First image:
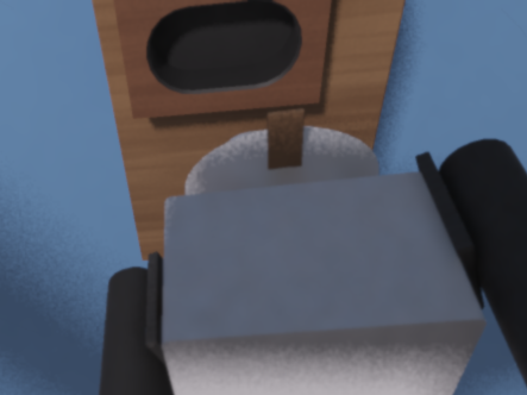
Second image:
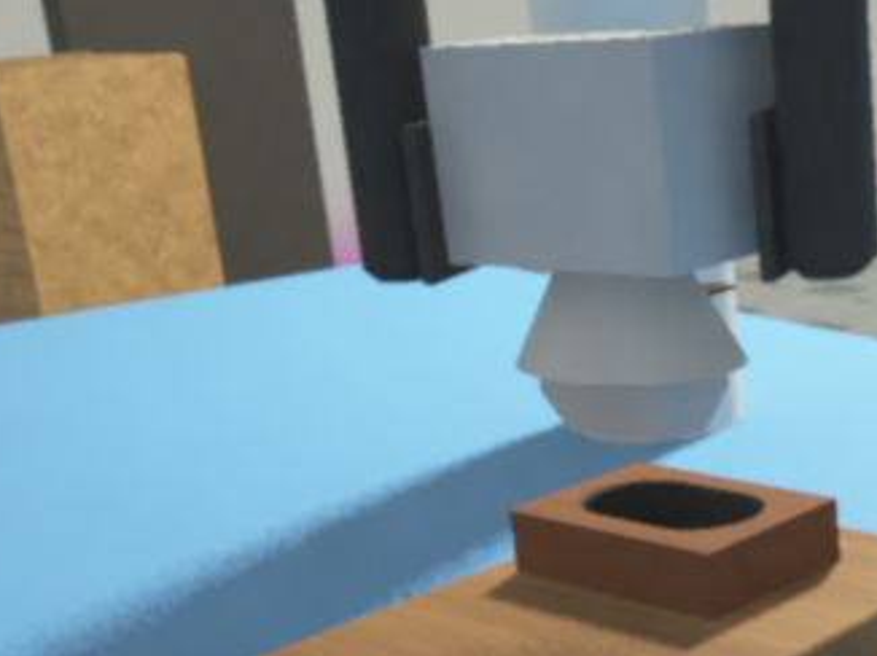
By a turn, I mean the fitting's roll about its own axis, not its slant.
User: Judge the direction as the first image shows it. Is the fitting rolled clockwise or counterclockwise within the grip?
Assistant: clockwise

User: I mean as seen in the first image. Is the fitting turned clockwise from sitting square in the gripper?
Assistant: yes

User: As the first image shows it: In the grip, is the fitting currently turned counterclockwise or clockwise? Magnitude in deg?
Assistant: 20° clockwise

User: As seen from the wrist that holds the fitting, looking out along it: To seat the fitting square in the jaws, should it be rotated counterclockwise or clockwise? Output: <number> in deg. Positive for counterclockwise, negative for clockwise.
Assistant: 20
